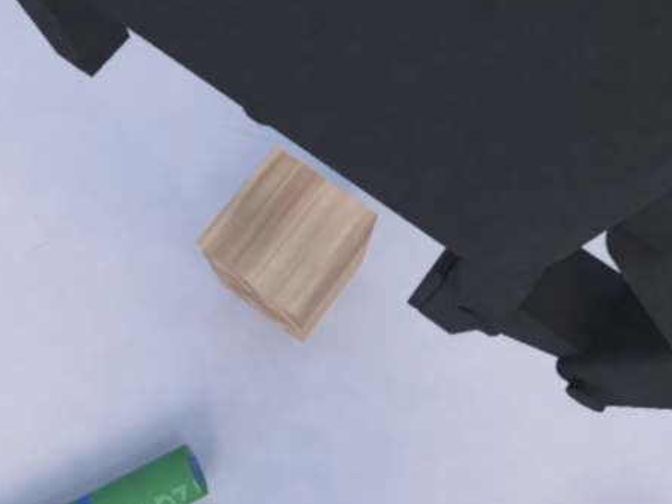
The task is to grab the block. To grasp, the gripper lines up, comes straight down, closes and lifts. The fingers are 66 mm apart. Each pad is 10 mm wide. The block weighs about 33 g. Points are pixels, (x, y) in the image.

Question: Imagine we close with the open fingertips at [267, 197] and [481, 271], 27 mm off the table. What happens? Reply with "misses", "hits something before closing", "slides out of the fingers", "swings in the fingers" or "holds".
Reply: hits something before closing
